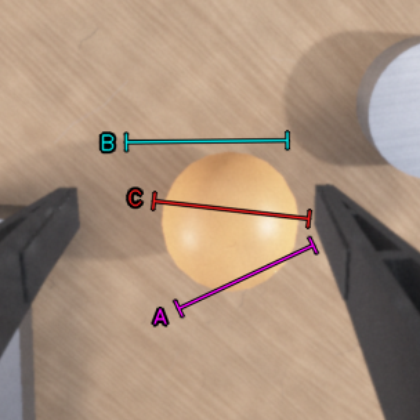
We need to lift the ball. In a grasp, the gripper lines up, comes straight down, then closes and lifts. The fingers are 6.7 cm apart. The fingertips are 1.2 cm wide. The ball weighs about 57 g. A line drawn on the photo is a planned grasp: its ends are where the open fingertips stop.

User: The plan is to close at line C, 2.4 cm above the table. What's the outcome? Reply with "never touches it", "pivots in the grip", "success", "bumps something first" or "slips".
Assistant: success
